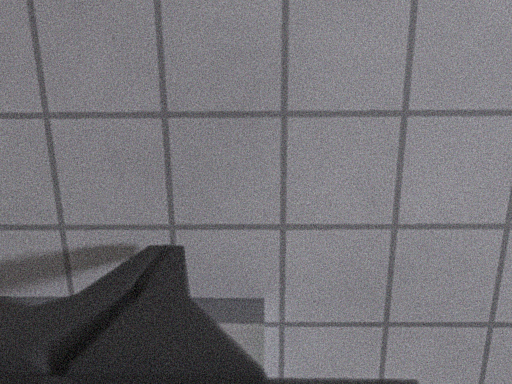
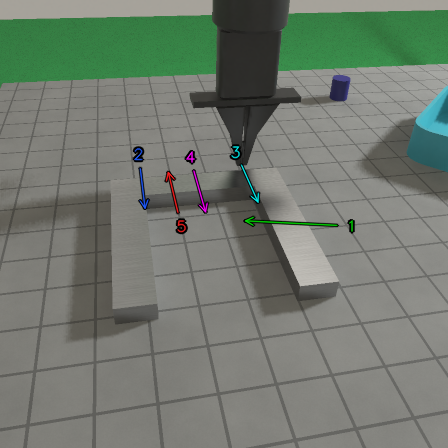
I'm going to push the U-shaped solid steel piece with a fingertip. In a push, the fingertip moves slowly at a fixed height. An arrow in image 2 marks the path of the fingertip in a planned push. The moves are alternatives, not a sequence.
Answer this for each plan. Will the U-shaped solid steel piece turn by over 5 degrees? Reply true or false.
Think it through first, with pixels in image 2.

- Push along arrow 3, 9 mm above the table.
Center of mass: (207, 220)
Path: (241, 164) to (257, 201)
Looking along the push, its line passes 50 mm left of the center of mass.
Pushing on the left turns it clockwise.
Answer: true

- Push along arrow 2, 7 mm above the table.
Center of mass: (207, 220)
Path: (140, 168) to (144, 208)
Looking along the push, its line passes 51 mm right of the center of mass.
Pushing on the right turns it counterclockwise.
Answer: true
